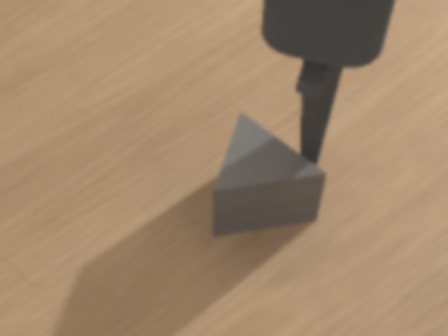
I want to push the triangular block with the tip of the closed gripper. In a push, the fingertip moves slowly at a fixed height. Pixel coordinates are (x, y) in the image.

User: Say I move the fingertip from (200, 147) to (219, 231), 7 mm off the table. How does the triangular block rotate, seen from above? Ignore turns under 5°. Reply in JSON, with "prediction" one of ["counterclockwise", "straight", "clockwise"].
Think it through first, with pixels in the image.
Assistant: In the image, it goes mostly down.
The center of mass is at (257, 182). Projected to the push's height, it's at (256, 199).
The push's line passes left of the center of mass.
Pushing down, left of the center of mass, turns it counterclockwise.
Answer: {"prediction": "counterclockwise"}
